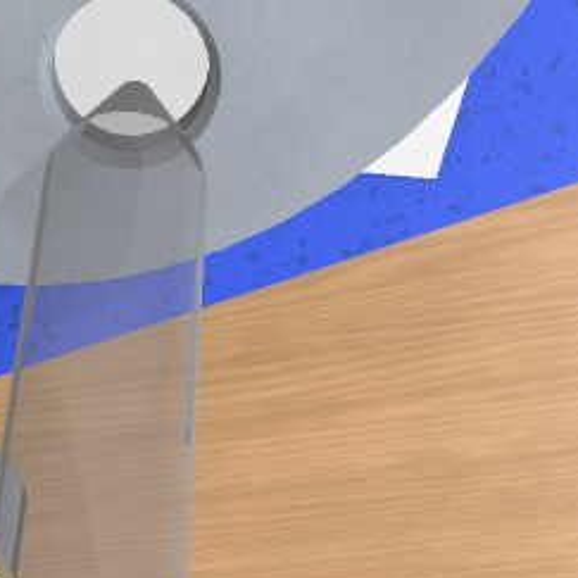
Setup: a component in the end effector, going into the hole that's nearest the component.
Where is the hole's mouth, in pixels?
[129, 82]

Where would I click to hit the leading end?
[134, 99]

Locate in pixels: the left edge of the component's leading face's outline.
[115, 96]

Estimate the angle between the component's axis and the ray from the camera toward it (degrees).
33°

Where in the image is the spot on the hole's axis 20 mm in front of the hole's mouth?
[122, 148]

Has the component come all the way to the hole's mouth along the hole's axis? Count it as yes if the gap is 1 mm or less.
yes

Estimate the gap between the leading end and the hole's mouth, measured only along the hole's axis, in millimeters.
0.4 mm

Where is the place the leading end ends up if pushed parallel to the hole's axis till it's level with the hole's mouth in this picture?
[134, 97]

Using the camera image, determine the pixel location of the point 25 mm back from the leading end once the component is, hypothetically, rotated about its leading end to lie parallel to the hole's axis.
[126, 184]

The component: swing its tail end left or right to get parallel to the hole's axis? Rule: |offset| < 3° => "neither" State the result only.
neither

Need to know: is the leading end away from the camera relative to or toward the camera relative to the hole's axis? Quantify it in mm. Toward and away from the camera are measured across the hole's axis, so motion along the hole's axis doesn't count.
away, 2.5 mm

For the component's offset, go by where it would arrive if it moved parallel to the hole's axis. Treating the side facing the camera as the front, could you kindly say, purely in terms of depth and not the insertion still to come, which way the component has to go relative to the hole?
Toward the front

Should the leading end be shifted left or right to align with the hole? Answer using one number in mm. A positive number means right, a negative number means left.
-1.2

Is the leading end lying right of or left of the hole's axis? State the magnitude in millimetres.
right, 1.2 mm

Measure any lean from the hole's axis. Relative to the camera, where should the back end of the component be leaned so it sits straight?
Toward the camera
